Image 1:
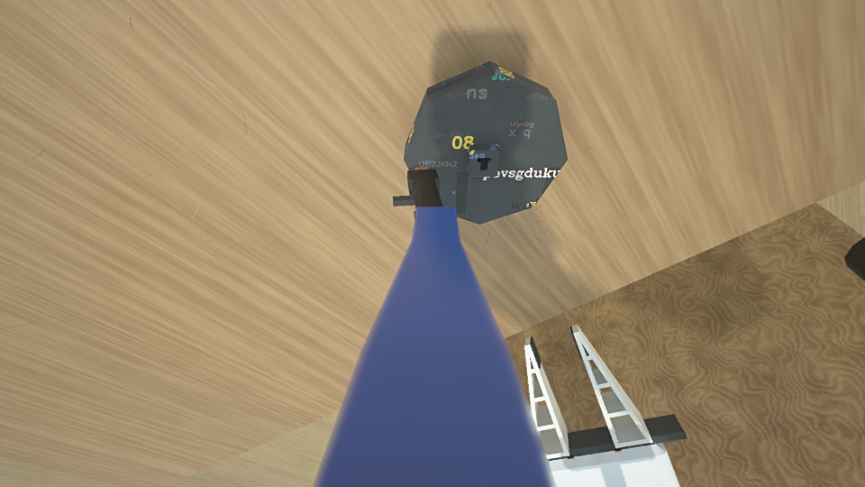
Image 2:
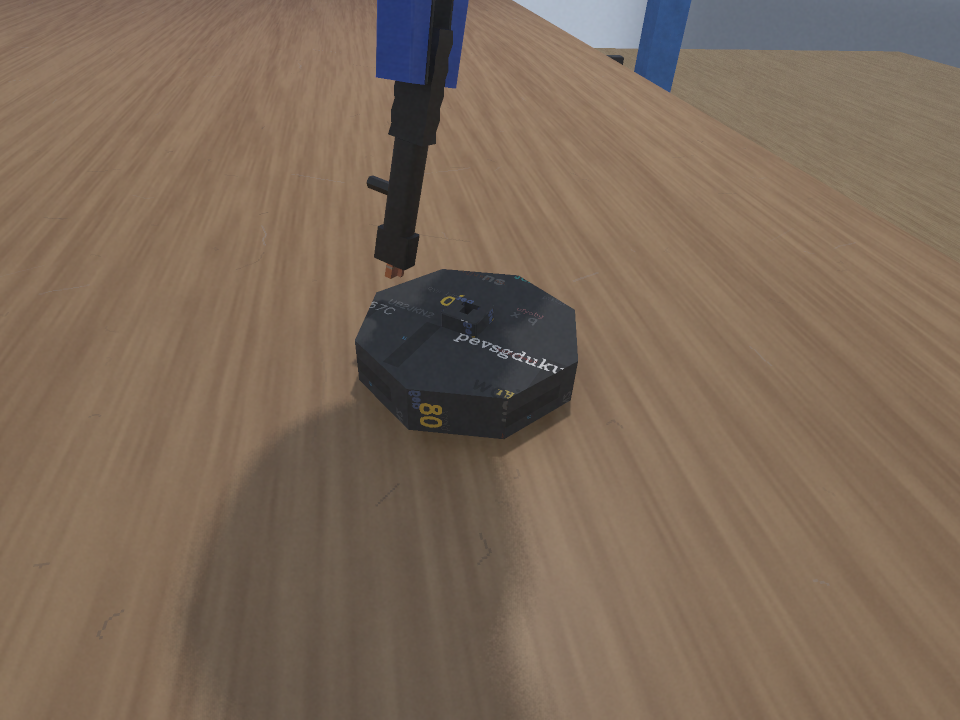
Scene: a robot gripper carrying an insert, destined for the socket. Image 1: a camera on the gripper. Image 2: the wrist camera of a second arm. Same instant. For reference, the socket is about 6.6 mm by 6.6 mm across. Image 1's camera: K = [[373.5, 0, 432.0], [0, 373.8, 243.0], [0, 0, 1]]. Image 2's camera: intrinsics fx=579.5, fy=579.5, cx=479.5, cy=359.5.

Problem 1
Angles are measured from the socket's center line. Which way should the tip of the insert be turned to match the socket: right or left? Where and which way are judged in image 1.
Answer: Right

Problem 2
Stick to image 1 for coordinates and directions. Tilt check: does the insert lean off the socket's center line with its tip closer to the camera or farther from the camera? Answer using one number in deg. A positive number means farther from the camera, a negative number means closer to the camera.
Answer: 9

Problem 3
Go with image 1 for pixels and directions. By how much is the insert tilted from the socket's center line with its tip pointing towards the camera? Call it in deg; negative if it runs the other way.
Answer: -9
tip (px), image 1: [420, 172]
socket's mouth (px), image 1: [484, 164]
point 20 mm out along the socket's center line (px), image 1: [489, 186]
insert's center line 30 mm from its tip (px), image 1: [427, 199]
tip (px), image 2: [392, 275]
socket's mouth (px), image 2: [467, 308]
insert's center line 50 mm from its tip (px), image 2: [413, 132]
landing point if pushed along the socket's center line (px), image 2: [392, 286]
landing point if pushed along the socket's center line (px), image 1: [421, 167]

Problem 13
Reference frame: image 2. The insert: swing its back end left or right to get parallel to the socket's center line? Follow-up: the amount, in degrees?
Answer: left, 10°

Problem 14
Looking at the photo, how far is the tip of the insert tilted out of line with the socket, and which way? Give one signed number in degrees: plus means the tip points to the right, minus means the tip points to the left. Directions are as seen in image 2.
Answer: -10°

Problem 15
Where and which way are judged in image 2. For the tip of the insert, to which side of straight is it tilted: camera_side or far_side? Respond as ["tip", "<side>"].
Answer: ["tip", "camera_side"]

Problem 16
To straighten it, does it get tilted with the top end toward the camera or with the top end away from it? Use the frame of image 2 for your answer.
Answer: Top toward
